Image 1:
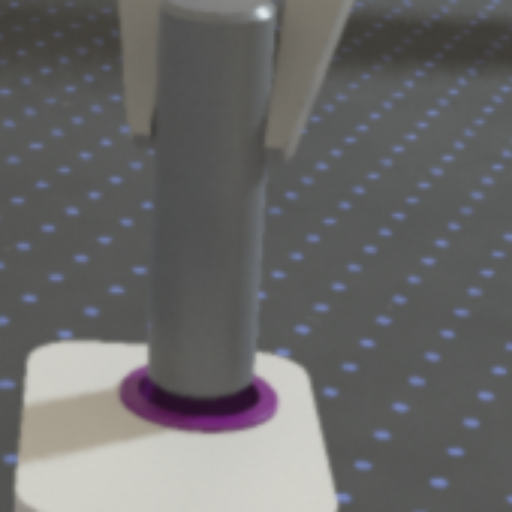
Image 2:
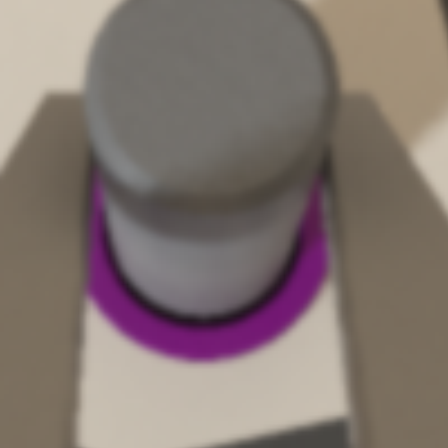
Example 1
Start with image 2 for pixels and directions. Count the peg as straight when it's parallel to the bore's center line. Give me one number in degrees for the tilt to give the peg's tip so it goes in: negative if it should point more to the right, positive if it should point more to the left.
-2°

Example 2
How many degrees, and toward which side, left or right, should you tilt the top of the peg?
2 degrees, left

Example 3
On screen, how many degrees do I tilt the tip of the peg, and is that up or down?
3°, up

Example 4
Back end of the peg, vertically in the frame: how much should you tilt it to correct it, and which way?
3°, down

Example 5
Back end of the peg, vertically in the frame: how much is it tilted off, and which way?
3°, up
